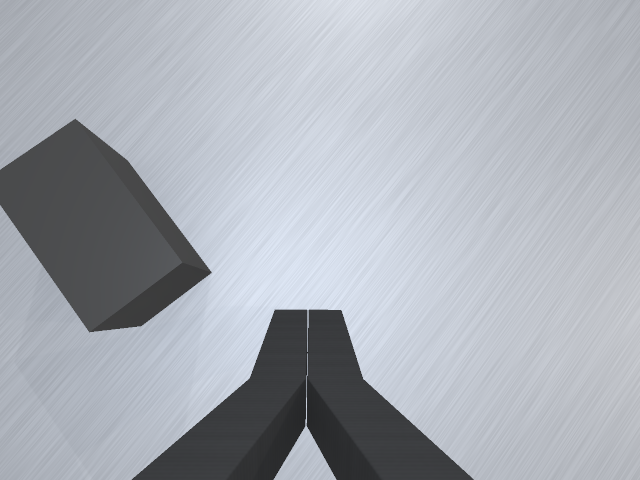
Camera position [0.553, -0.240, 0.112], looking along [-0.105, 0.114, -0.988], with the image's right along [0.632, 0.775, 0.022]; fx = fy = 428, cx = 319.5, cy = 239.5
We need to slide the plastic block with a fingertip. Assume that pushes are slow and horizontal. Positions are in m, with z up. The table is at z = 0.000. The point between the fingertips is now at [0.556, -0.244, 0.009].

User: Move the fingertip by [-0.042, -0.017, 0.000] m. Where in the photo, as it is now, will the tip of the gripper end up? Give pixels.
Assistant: [146, 237]

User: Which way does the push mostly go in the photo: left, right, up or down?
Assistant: left

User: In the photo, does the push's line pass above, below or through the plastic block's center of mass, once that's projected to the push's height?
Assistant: Above it

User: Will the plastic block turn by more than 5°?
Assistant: Yes.

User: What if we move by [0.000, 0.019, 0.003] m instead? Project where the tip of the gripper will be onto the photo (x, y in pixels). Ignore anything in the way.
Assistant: [369, 278]

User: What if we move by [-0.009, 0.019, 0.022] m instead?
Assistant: [355, 236]

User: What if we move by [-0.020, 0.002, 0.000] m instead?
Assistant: [264, 259]

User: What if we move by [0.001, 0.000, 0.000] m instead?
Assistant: [309, 331]

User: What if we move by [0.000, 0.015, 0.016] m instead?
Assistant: [363, 287]

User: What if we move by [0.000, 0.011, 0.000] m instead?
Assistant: [342, 300]
